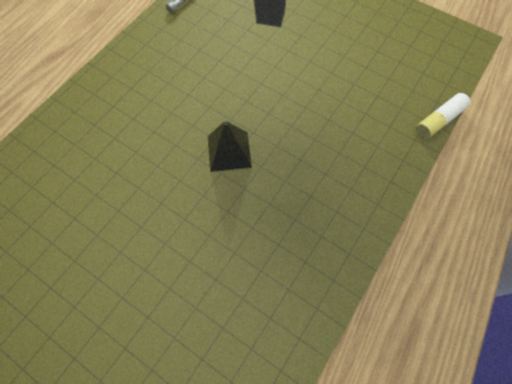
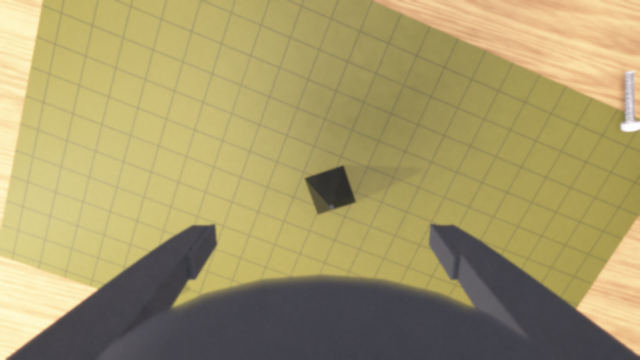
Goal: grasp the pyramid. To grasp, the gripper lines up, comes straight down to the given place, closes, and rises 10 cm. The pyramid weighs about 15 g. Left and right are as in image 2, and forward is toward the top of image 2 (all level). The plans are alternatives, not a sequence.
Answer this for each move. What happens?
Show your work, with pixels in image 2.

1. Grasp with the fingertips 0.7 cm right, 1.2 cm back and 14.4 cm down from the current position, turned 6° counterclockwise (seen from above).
Open fingertips: (279, 176) and (384, 164)
Their height above the table: 2.5 cm
Way in: clear.
Between the pads: nothing. They close 1.0 cm to the side of it.
Answer: The fingers miss it, and close on air.

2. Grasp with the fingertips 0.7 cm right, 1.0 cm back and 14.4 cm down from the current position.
Open fingertips: (278, 168) and (384, 168)
Their height above the table: 2.5 cm
Way in: clear.
Between the pads: nothing. They close 1.1 cm to the side of it.
Answer: The fingers miss it, and close on air.
